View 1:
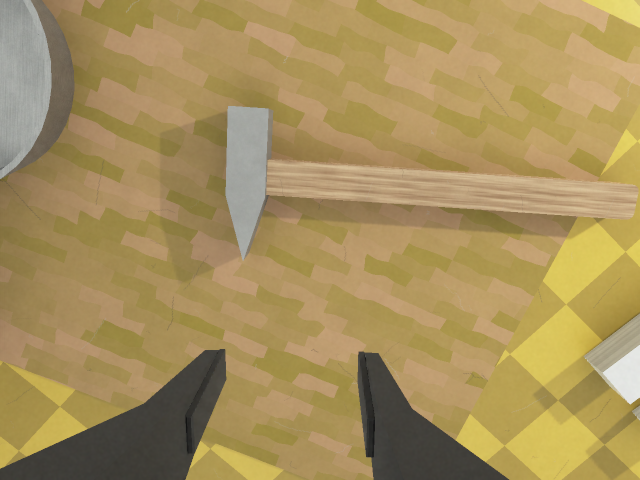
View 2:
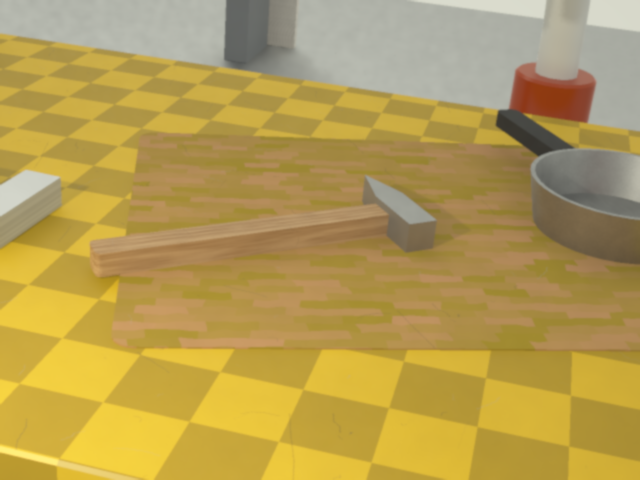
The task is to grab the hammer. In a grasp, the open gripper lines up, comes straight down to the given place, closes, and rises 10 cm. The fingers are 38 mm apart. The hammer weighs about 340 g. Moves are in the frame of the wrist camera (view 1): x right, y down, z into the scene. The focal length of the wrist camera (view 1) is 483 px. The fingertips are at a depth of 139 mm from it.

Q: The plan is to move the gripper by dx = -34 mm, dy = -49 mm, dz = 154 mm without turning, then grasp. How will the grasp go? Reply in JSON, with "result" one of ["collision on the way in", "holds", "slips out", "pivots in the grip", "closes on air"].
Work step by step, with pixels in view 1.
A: Open fingertips: (219, 219) and (282, 220)
Their height above the table: 14 mm
Way in: clear.
The fingers overlap it by 9 mm from their tips.
Width at the pads: 16 mm
Once gripped, the pads press on it about 15° from head-on.
Weight: about 340 g
Center of mass: (276, 172), 34 mm horizontally from the middle of where it's gripped
The pads can hold that.
Answer: {"result": "holds"}

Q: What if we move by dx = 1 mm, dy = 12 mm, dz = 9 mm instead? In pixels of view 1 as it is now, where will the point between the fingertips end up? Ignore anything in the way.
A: (295, 396)

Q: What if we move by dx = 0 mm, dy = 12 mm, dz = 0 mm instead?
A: (291, 405)
